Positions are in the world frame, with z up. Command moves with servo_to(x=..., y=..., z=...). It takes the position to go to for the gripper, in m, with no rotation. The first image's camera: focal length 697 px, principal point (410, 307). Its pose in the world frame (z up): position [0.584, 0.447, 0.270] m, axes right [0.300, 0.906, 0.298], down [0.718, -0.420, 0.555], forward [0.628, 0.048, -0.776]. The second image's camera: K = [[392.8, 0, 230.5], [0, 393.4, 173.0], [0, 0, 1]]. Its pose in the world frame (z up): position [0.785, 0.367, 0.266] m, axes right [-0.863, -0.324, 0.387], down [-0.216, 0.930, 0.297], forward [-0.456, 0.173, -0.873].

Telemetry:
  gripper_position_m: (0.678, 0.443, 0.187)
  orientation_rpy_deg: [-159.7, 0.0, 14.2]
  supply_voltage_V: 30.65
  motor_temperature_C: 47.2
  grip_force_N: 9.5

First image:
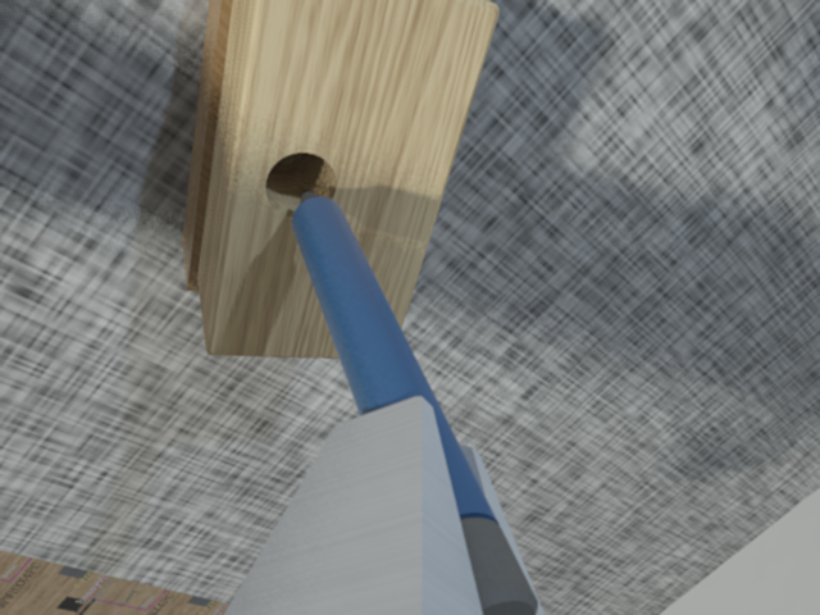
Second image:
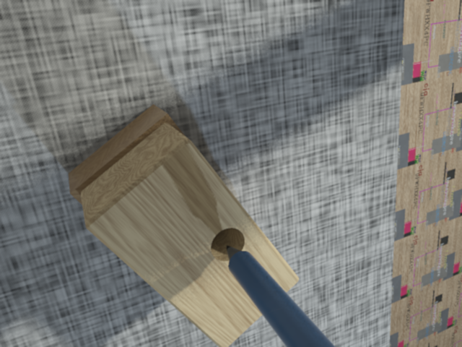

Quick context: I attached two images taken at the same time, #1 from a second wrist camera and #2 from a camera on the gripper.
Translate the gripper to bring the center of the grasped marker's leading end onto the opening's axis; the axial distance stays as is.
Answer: servo_to(x=0.677, y=0.443, z=0.187)

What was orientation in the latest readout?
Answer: [-159.7, 0.0, 14.2]

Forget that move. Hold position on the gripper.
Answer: servo_to(x=0.678, y=0.443, z=0.187)
